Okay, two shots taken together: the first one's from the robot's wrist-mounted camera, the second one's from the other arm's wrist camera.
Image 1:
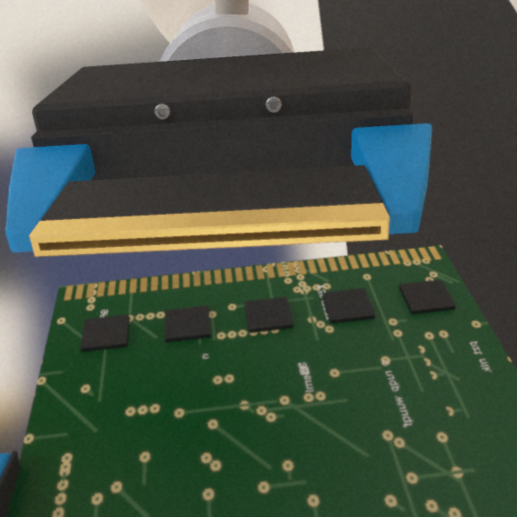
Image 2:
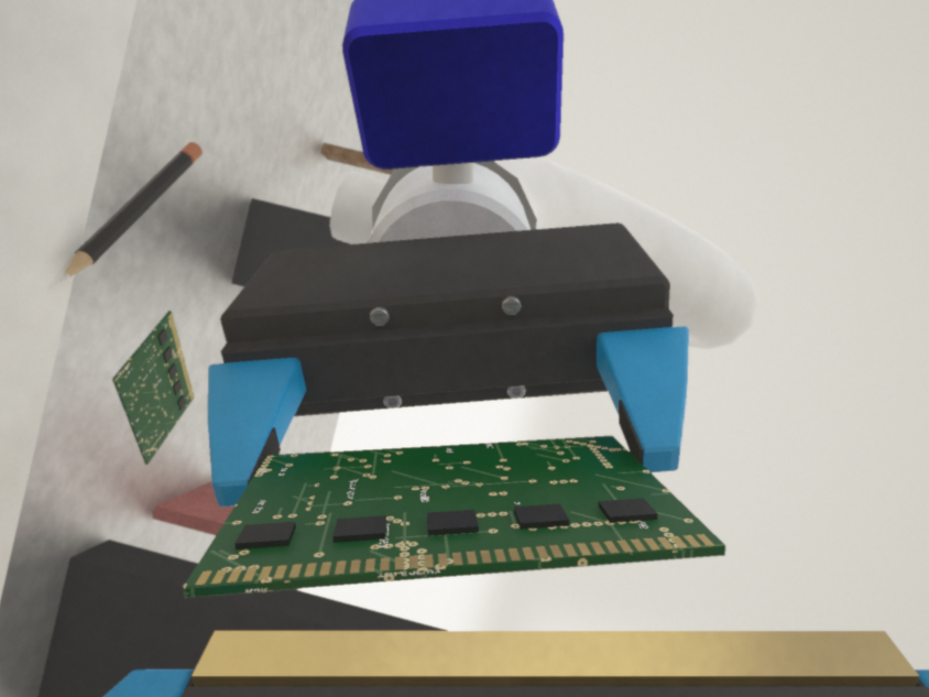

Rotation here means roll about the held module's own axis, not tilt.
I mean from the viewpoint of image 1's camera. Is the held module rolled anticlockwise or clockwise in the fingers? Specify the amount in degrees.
3 degrees anticlockwise
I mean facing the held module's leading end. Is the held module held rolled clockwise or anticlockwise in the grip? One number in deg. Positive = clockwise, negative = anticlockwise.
3
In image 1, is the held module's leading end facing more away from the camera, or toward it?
Away
